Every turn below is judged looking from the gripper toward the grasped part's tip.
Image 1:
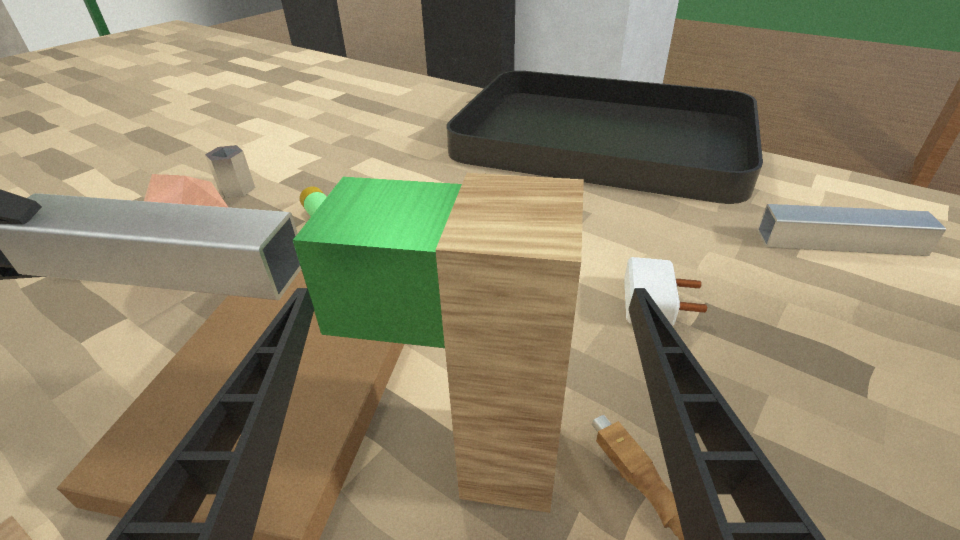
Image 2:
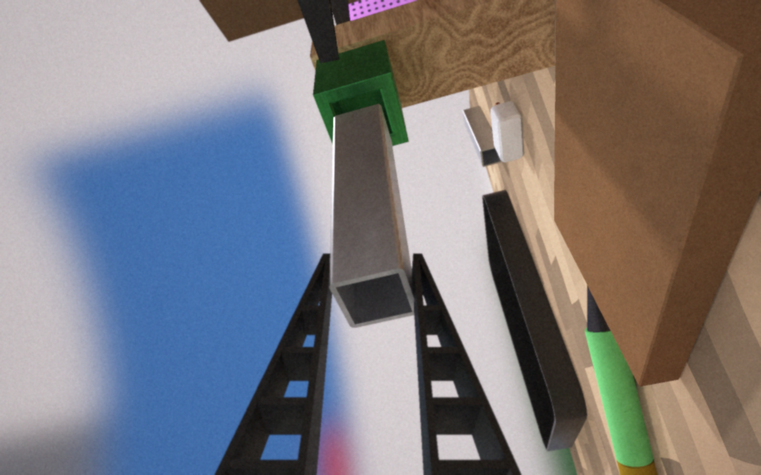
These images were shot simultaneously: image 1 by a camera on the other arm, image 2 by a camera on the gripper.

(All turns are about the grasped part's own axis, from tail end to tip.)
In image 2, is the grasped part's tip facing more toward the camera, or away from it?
away
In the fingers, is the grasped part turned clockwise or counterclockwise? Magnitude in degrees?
15° counterclockwise
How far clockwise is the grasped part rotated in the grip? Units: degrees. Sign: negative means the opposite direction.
-15
